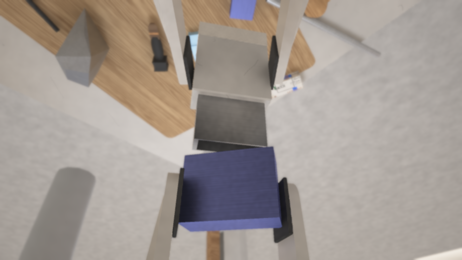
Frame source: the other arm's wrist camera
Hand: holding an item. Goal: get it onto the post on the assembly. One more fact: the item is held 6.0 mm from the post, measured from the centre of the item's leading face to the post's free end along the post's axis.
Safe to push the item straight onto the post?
No. Twist the item 24 degrees clockwise, as seen from its back end. Shift the item 1 mm to the left and 3 mm away from the viewer. Then push it straight on.
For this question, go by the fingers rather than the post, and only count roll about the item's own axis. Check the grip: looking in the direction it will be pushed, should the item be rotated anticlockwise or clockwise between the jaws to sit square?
It should be rotated clockwise between the jaws.
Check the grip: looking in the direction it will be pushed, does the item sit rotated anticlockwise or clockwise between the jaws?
It sits rotated anticlockwise between the jaws.
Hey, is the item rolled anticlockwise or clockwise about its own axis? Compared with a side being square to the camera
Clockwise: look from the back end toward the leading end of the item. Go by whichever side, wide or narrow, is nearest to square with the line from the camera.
Anticlockwise
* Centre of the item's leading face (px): (231,158)
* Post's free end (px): (229,148)
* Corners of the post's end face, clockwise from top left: (194,138), (267,146), (261,157), (192,149)
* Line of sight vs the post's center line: 61 degrees
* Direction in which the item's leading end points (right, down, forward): [0.01, -0.84, 0.55]
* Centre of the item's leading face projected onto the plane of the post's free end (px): (231,144)
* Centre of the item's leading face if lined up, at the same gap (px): (229,161)
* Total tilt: 0 degrees
